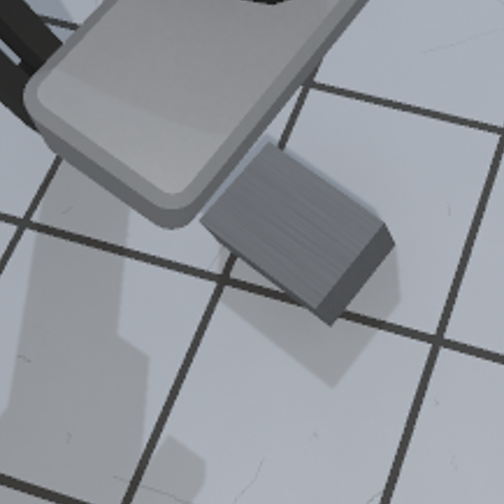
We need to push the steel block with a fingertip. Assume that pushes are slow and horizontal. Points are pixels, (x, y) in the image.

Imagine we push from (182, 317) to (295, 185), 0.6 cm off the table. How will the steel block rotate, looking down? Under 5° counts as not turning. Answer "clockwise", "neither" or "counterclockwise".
clockwise
